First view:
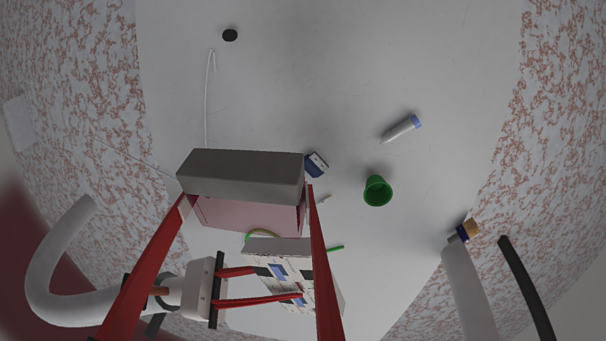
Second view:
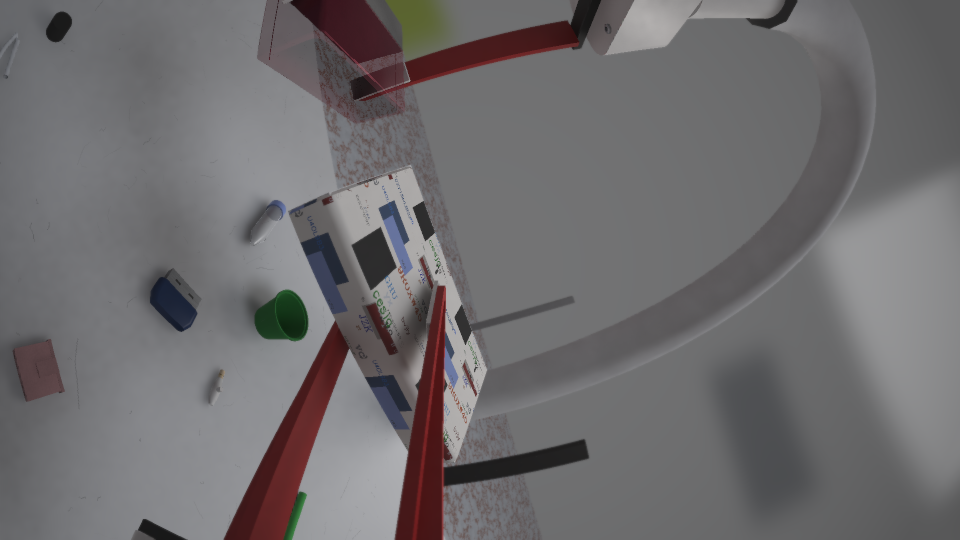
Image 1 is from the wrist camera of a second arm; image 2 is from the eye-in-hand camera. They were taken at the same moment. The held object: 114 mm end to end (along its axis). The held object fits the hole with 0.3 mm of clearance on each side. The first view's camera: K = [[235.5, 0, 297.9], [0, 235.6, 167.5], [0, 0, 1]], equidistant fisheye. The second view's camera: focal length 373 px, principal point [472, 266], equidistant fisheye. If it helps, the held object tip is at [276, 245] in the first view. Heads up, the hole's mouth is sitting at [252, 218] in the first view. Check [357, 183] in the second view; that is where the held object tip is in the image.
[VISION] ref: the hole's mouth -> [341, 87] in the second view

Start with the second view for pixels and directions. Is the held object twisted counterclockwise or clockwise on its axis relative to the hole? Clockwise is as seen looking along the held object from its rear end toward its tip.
Counterclockwise

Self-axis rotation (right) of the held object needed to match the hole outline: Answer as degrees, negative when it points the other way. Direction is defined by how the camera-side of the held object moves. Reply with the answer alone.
+7

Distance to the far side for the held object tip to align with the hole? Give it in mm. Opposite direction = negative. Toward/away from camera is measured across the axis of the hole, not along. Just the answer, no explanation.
-11.6

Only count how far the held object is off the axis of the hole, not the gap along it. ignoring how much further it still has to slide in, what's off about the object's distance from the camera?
it's too far

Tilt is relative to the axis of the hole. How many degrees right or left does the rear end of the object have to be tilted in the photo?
18° left.

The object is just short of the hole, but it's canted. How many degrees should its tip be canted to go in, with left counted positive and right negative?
-18°

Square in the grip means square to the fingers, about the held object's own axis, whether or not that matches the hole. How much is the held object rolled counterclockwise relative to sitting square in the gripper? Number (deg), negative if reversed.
+13

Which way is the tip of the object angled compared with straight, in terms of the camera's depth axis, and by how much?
Toward the camera, 12°

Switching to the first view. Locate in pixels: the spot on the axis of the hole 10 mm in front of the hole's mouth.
[255, 226]

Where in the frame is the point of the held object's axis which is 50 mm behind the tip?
[296, 279]

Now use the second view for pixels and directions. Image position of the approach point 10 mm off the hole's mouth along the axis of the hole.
[341, 110]

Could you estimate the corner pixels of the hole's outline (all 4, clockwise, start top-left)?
[264, 58], [319, 35], [399, 111], [357, 121]

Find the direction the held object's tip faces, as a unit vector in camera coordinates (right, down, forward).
[-0.32, -0.90, -0.29]

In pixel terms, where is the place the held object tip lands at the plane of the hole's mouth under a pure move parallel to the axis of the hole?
[355, 99]

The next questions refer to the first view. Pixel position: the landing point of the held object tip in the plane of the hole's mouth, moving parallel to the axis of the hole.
[270, 219]
